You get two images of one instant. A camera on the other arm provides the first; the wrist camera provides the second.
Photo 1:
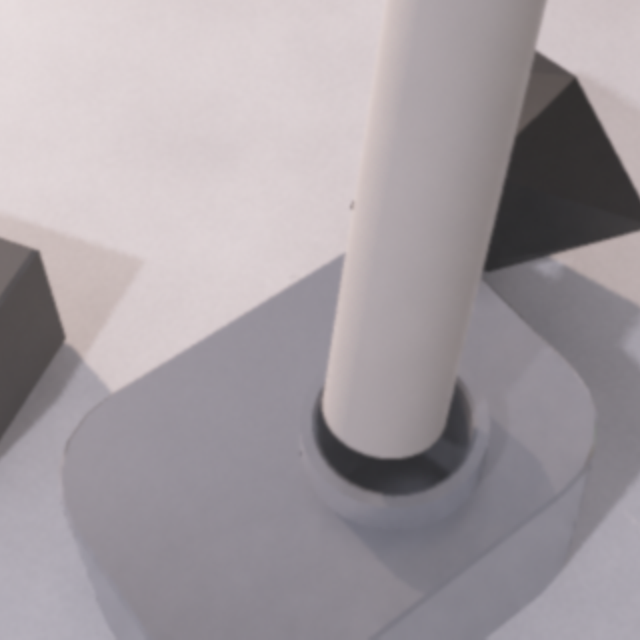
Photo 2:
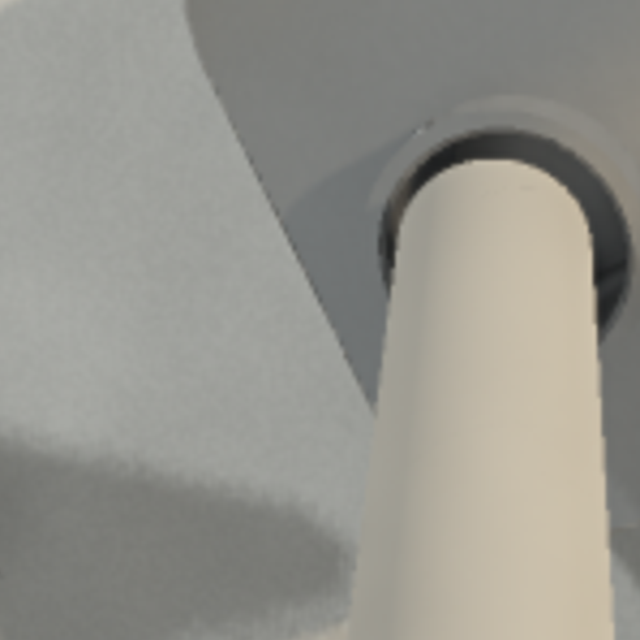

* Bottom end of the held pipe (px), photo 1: [384, 408]
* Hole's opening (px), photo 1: [394, 420]
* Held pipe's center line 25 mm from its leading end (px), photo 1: [417, 244]
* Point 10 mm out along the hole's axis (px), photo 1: [396, 373]
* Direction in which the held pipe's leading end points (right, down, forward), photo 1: [-0.14, 0.78, 0.61]
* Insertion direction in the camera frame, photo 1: [-0.02, 0.65, 0.76]
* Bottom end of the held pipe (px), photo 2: [494, 249]
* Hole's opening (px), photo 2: [504, 254]
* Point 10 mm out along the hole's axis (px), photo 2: [478, 291]
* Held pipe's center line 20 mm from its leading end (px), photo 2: [489, 376]
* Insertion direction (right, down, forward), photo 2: [0.28, -0.17, 0.94]
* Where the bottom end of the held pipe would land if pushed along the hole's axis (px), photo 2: [501, 237]
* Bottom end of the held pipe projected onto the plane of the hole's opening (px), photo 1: [384, 423]
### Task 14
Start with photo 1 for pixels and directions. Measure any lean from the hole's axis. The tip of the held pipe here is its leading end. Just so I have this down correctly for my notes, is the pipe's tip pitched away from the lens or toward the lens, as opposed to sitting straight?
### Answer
Toward
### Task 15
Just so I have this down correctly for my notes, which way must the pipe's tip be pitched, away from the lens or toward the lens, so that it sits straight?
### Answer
Away
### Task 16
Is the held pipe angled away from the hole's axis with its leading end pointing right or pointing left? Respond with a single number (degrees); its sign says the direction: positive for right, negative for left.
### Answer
-7
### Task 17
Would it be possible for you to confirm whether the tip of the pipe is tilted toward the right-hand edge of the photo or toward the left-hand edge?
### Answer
It is tilted toward the left-hand edge.
